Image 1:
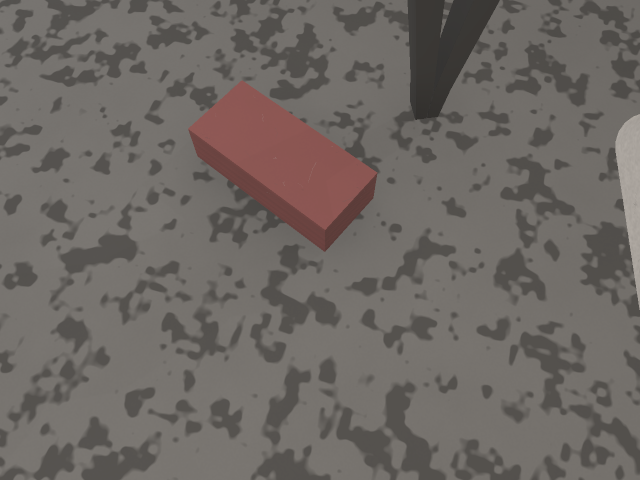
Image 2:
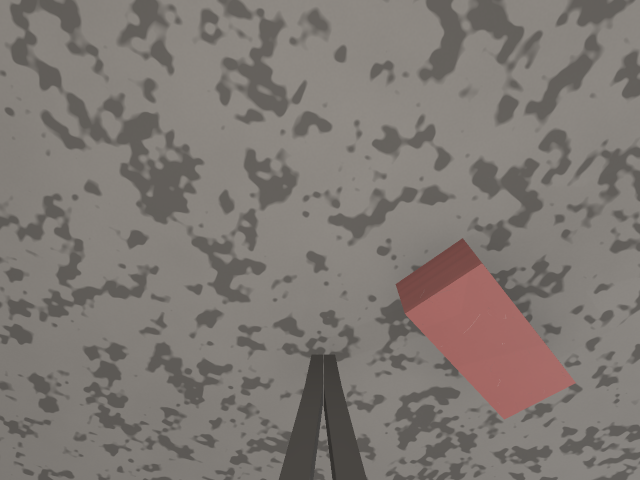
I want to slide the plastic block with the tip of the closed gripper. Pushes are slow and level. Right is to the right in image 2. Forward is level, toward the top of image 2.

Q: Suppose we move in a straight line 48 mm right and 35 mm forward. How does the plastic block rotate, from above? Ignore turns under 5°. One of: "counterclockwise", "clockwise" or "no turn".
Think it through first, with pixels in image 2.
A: The push goes from [323, 363] to [454, 292].
In image 2, it goes mostly right.
The center of mass is at [484, 332]. Projected to the push's height, it's at [481, 327].
The push's line passes above the center of mass.
Pushing right, above the center of mass, turns it clockwise.
Answer: clockwise
